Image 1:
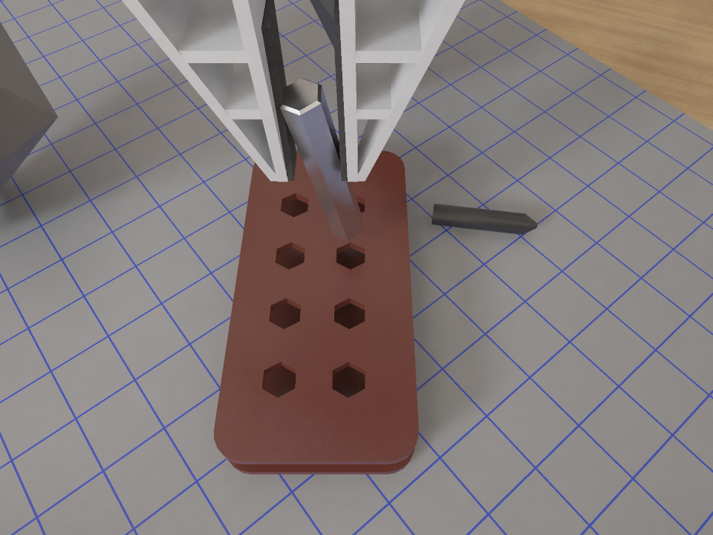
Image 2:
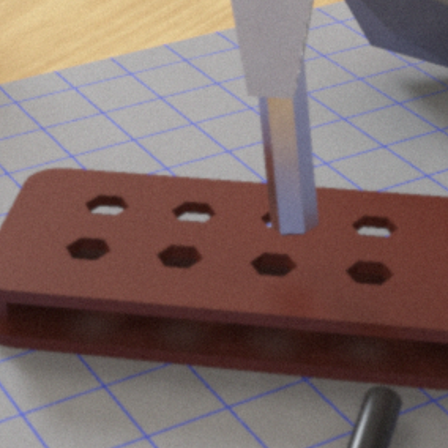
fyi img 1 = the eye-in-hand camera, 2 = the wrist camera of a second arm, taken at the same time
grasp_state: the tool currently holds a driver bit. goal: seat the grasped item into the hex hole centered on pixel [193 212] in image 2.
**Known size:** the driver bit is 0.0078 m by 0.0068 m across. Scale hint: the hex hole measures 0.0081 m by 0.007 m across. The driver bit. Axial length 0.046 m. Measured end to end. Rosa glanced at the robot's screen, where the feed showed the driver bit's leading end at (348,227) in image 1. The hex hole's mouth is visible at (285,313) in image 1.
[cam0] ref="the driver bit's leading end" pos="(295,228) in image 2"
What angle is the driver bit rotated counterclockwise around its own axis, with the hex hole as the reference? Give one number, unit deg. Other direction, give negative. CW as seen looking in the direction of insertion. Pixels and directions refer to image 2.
0
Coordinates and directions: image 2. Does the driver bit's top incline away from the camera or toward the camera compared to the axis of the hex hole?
away
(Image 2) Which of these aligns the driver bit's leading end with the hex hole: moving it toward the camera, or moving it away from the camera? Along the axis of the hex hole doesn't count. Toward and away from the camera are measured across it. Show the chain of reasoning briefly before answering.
Image 2: tip at (295,228), hex hole at (193,212)
Image 1: tip at (348,227), hex hole at (285,313)
Let g be the gap along the axis, d the offset away from image 2's camera, and s the offset to the right in image 2
s ≈ 17.2 mm
In image 2 it looks -2.7 mm out along the axis: 0.86 g + 0.51 d - 0.02 s = -2.7
In image 1 it looks 19.5 mm across the axis (right is positive): -0.98 d + 0.18 s = 19.5
Solving: g = 7.2 mm, d = -16.7 mm
Final answer: away
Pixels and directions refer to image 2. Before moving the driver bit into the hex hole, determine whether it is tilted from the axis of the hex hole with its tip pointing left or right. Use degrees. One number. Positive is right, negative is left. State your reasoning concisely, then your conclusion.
Tip at (295,228)
20 mm back along its center line: (284,111)
If it were straight, that would be at (300,118)
The difference has a component of 15.6 px left
At about 6.41 px/mm, that's 15.6 / 6.41 = 2.4 mm
Its top leans asin(2.4 / 20) = 7° that way, so its tip points right
Final answer: 7
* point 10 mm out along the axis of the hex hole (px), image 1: (279,291)
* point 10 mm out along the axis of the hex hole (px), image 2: (193,162)
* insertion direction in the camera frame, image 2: [0.02, 0.83, 0.56]
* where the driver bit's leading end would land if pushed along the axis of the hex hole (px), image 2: (293,265)
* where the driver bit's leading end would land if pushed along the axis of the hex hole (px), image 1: (349,244)
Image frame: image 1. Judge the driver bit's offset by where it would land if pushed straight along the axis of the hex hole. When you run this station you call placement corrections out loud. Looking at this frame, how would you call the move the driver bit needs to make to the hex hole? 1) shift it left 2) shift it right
1
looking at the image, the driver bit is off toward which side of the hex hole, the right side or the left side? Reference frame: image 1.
the right side
